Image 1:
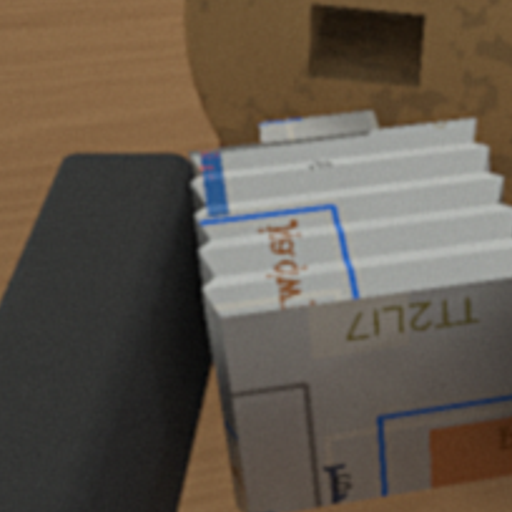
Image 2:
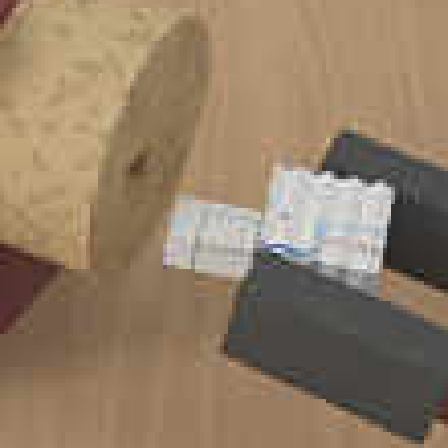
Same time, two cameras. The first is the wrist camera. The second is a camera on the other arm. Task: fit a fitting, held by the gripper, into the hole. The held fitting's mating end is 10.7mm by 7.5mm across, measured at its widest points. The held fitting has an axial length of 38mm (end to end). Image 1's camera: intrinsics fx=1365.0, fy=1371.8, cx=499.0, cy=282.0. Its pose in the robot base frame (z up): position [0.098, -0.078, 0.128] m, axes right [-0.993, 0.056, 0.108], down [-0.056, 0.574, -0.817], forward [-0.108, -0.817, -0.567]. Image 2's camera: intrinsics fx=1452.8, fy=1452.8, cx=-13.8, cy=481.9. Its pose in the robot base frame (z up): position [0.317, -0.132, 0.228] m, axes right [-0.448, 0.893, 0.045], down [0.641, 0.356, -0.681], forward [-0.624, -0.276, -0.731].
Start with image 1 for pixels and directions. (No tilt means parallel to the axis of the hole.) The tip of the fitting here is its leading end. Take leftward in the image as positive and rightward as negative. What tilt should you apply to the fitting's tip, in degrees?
-13°

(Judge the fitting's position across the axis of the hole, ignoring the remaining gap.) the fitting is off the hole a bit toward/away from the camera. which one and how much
away, 6.9 mm

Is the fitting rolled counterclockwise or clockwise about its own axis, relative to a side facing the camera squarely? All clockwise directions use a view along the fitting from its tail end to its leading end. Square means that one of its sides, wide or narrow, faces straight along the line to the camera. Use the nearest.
clockwise

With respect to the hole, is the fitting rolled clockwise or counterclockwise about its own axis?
counterclockwise

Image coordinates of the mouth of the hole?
(366, 46)

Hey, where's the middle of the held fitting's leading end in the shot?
(319, 149)

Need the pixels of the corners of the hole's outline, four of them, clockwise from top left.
(310, 3), (425, 14), (419, 88), (308, 77)

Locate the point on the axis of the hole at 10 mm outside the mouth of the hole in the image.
(358, 92)

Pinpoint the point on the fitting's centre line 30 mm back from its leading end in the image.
(367, 335)

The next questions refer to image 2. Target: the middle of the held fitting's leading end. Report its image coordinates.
(170, 229)

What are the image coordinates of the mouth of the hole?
(135, 174)

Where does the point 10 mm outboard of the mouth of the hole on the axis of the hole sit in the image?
(183, 191)

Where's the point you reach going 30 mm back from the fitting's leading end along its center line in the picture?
(330, 261)

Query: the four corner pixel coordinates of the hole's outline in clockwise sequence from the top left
(150, 141), (145, 177), (119, 206), (124, 171)

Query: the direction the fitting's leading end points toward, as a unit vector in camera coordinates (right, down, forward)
[-0.96, -0.23, 0.17]

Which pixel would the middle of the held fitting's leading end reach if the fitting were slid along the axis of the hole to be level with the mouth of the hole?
(123, 212)

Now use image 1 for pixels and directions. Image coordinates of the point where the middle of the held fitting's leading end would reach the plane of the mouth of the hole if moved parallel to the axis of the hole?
(328, 101)

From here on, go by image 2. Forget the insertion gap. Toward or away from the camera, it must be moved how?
Toward the camera
